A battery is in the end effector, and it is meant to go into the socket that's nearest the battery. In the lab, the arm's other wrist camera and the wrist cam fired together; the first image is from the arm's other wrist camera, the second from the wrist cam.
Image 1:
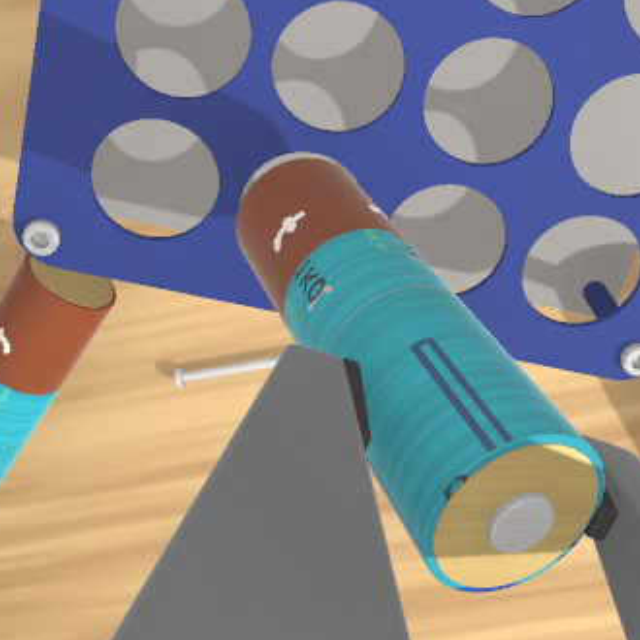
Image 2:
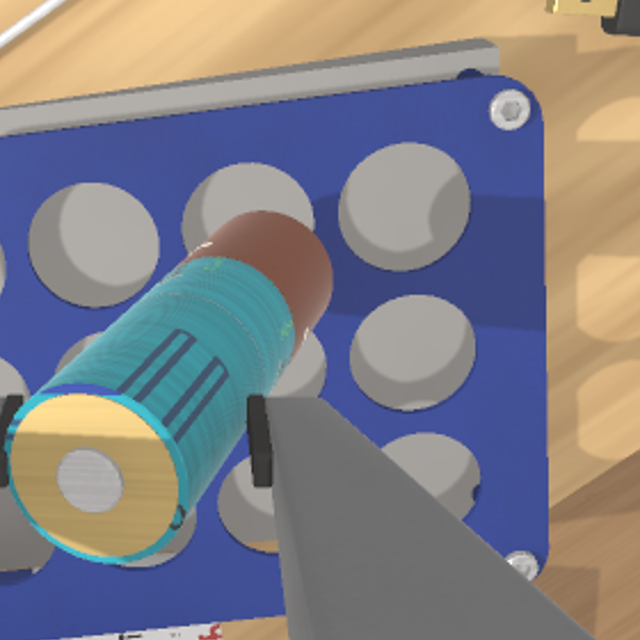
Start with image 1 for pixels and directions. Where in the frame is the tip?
(298, 217)

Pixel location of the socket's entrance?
(302, 212)

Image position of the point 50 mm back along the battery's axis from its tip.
(433, 403)

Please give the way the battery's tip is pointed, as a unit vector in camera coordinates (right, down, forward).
[-0.33, -0.47, 0.82]

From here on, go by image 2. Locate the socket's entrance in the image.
(248, 228)

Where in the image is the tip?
(267, 275)

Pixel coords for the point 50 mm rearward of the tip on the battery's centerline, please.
(157, 402)

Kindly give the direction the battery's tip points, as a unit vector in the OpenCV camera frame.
[0.32, -0.37, 0.87]

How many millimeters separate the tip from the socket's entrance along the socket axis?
13 mm

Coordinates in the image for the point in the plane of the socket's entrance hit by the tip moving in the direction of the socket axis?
(261, 251)

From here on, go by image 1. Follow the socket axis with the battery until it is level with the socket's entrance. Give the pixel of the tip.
(297, 188)

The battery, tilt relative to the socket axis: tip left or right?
left

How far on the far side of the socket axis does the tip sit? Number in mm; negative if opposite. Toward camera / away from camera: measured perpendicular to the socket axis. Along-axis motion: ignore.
-4

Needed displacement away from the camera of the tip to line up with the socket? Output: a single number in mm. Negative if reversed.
4

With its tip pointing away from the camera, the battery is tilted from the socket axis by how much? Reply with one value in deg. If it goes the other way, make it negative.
-7

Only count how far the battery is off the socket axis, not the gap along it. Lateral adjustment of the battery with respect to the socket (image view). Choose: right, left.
Right

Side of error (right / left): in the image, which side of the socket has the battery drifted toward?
Left

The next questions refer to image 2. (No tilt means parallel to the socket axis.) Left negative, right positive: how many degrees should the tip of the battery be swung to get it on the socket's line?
-19°

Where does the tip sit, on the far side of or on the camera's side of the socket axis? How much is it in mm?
far side, 4 mm
